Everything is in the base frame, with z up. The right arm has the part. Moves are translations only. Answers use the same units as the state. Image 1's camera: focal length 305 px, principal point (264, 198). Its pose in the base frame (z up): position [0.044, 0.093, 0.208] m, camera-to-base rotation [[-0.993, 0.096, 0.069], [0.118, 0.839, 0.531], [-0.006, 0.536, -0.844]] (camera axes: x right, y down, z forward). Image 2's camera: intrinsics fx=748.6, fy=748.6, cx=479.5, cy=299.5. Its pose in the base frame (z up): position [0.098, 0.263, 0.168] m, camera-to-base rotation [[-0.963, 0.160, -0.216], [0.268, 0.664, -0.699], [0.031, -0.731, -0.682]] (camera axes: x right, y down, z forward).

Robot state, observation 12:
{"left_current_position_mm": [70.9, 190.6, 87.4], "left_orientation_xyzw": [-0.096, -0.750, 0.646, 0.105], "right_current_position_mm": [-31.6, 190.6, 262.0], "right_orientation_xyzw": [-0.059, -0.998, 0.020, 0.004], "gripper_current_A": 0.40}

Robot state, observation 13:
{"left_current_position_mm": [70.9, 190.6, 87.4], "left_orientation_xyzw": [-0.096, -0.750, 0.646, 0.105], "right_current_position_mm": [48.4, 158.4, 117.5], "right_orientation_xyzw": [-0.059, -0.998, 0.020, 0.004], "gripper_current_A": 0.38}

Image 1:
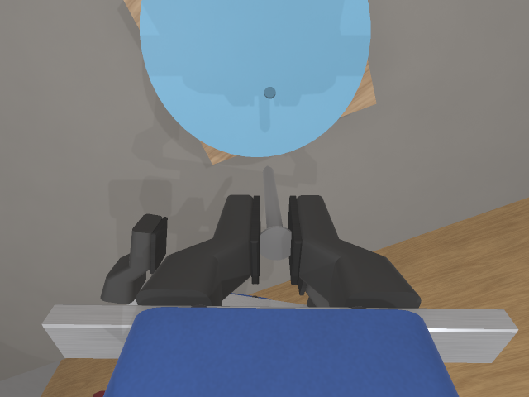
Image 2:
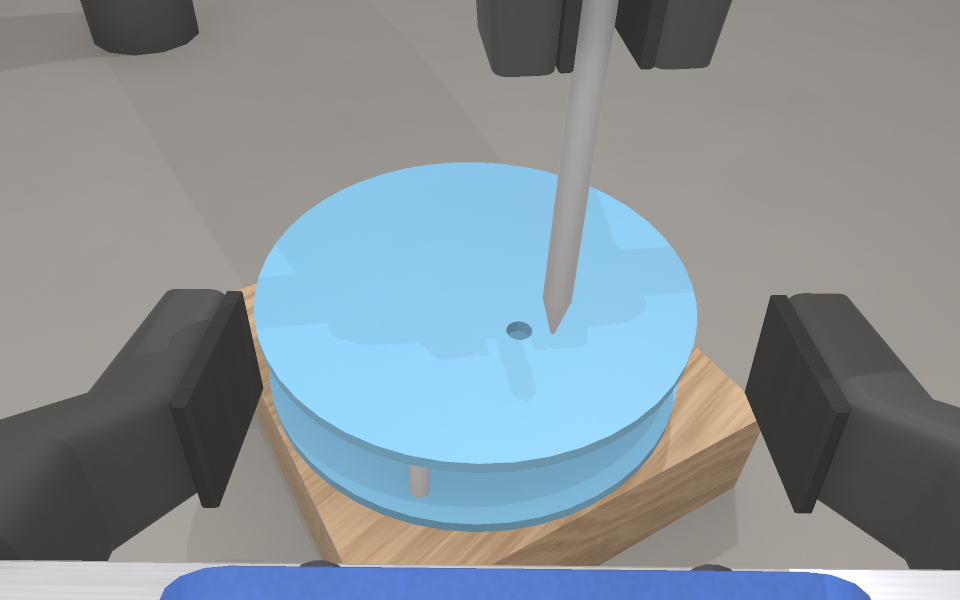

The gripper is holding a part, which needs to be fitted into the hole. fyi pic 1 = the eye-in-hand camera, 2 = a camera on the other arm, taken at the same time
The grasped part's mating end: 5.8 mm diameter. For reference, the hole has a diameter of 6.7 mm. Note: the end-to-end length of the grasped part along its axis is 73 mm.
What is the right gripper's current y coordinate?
158.4

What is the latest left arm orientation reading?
[-0.096, -0.750, 0.646, 0.105]

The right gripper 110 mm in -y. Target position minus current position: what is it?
[0.0, -110.0, 0.0]

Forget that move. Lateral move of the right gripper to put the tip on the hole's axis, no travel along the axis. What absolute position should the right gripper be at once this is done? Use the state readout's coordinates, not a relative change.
[43.5, 127.7, 117.5]

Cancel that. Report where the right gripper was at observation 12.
[-31.6, 190.6, 262.0]
